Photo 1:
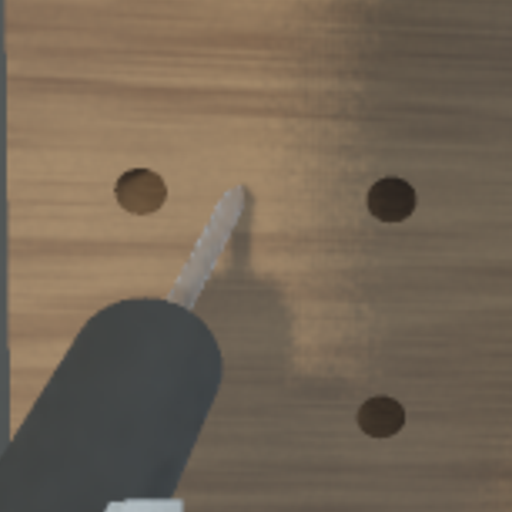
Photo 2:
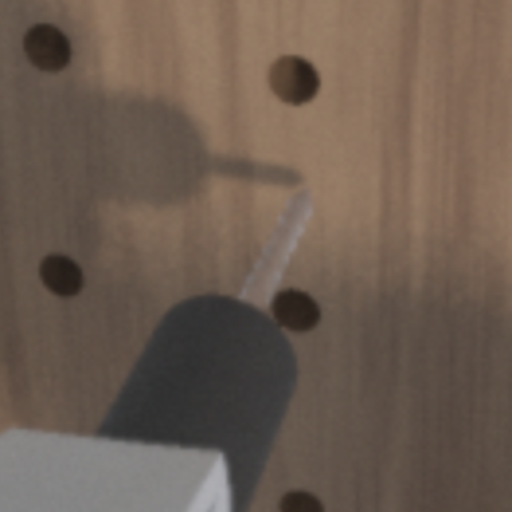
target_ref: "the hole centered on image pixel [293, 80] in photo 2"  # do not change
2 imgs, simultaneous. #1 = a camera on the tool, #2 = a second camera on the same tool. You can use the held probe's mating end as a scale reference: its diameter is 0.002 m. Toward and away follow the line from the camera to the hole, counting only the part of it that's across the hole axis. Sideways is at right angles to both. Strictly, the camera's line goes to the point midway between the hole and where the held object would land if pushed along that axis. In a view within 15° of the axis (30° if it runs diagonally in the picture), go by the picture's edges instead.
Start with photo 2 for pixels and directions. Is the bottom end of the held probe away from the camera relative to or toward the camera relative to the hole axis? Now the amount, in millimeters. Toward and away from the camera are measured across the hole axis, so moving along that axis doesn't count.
Away, 7.0 mm
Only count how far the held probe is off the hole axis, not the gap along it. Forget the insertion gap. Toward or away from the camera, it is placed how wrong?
Too far away from the camera
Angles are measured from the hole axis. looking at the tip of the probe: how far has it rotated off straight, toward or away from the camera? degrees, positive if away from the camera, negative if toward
+3°
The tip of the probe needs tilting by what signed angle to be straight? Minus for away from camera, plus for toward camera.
+3°
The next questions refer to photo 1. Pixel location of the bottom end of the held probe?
(241, 185)
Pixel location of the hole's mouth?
(140, 191)
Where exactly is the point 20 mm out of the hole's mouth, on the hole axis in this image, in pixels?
(70, 318)
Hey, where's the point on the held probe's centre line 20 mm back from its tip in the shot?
(177, 308)
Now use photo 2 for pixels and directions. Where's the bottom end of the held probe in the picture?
(308, 188)
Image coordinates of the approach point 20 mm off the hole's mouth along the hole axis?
(225, 194)
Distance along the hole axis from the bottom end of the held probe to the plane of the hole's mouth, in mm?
1.5 mm
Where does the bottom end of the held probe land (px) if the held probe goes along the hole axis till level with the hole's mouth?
(312, 180)
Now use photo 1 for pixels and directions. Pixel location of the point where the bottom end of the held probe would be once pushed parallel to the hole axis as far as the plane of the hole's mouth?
(244, 177)
